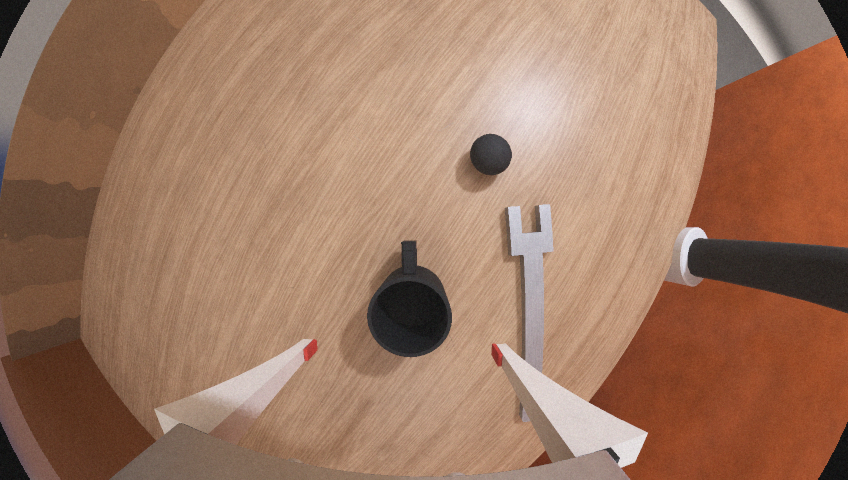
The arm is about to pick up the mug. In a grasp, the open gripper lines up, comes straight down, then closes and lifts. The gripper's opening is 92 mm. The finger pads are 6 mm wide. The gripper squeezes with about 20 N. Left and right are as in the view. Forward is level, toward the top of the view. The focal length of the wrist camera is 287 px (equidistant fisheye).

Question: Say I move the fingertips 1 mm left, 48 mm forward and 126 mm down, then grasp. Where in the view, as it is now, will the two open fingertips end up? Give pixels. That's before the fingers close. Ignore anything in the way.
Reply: (361, 244) and (460, 245)

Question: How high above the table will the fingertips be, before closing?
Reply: 46 mm

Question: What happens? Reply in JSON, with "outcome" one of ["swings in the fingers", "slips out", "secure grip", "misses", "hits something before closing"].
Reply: {"outcome": "secure grip"}

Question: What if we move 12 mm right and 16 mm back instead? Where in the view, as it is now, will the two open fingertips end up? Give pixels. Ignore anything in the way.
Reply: (340, 373) and (509, 374)

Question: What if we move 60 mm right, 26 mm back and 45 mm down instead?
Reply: (429, 358) and (553, 351)

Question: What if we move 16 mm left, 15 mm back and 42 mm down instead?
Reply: (319, 340) and (453, 345)

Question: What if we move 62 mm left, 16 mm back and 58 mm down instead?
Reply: (273, 328) and (386, 337)
